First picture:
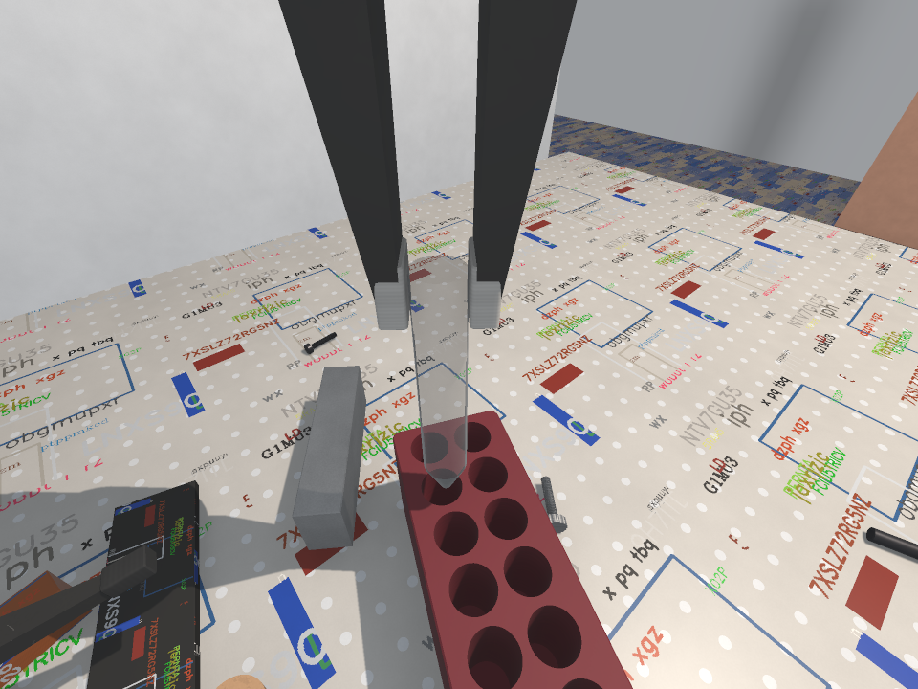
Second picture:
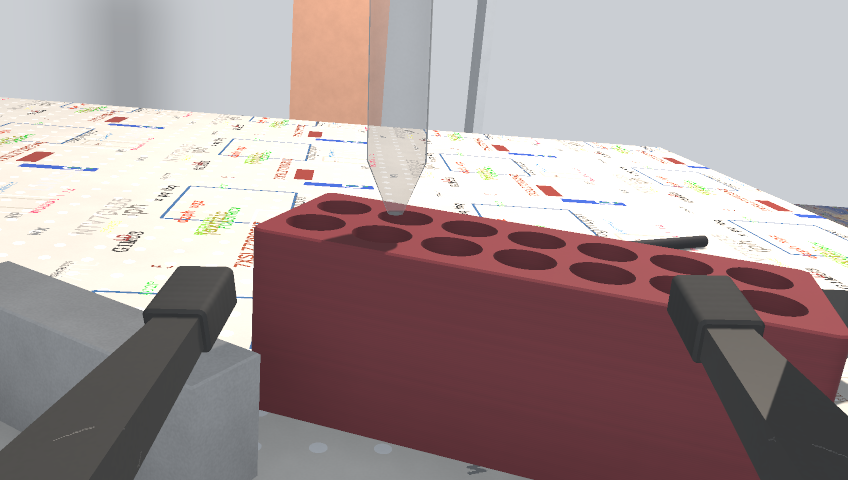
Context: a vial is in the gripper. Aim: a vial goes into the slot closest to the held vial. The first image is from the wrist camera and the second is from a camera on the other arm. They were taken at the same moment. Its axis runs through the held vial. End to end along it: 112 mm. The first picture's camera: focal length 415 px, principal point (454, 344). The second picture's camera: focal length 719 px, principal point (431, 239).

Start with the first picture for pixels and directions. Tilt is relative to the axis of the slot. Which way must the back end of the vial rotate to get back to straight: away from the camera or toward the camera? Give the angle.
Toward the camera, 3.0°
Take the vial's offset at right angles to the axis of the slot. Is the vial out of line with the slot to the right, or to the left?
right
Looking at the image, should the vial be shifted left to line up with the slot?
Yes
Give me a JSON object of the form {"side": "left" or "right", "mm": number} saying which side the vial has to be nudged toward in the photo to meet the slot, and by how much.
{"side": "left", "mm": 2.1}
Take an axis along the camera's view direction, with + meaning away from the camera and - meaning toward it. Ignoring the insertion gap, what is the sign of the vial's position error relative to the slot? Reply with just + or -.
-
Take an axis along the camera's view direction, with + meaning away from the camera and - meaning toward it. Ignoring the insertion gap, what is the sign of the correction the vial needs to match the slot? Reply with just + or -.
+
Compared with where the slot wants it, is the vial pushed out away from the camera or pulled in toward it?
Pulled in
